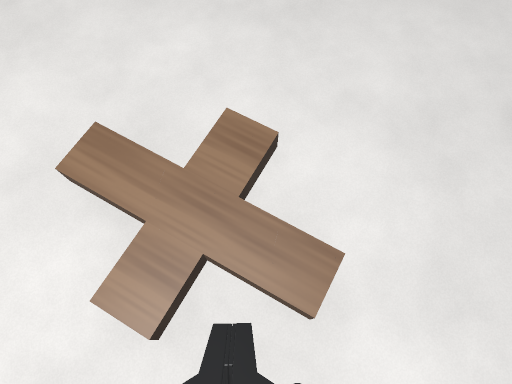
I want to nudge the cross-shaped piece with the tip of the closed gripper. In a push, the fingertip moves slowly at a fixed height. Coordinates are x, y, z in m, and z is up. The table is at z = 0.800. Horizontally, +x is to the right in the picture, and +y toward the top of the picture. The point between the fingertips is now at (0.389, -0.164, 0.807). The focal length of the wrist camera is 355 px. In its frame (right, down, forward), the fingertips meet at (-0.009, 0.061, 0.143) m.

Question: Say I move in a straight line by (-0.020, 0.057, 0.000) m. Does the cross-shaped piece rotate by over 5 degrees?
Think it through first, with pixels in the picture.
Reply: The push goes from (233, 344) to (192, 209).
In the picture, it goes mostly up.
The center of mass is at (195, 214).
The push's line passes through the center of mass.
Pushing up, through the center of mass, slides it with almost no turn.
Answer: No
